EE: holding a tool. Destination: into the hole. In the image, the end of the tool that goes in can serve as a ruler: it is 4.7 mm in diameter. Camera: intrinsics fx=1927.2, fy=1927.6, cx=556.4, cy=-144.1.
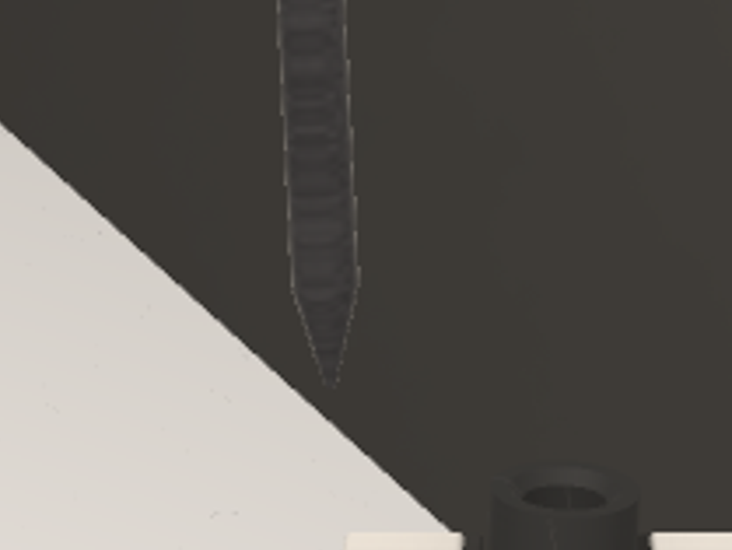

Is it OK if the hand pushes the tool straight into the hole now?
No. Swing the tool's tail end 5° to the right and 3° nearer to the camera, pivoting on its tip. Move the tool 16.5 mm to the right and 3.0 mm nearer to the camera. Then slide it straight in.
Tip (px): (330, 386)
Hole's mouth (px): (565, 487)
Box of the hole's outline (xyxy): [522, 471, 608, 504]
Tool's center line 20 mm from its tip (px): (315, 98)
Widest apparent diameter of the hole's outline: 86 px
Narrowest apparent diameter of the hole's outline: 32 px
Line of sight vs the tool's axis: 75°
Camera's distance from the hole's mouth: 13.9 cm
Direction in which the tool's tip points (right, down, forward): [0.05, 1.00, -0.01]
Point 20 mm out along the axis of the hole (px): (578, 198)
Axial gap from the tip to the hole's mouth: 5.6 mm
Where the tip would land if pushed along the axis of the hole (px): (327, 465)
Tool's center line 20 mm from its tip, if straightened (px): (341, 100)
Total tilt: 6°
